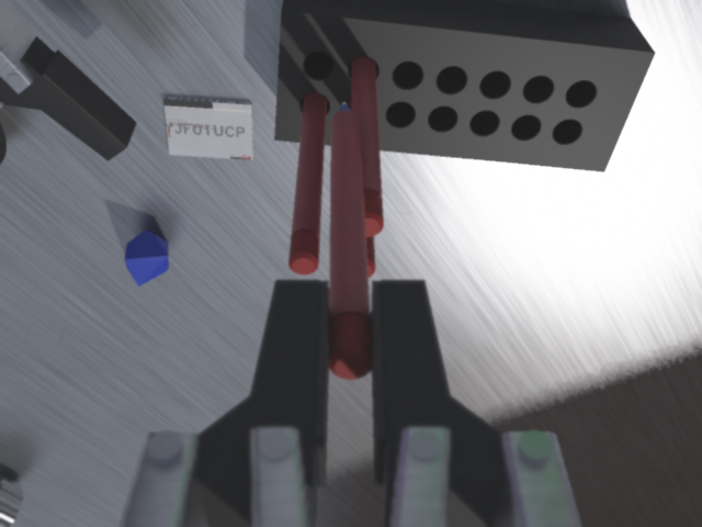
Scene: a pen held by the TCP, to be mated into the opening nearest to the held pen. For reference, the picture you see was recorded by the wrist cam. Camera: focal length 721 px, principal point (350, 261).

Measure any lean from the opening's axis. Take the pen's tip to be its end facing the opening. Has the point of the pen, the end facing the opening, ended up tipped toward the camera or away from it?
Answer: Away from it

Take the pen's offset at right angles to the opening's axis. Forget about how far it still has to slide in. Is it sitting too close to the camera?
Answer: Yes

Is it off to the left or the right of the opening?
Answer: right
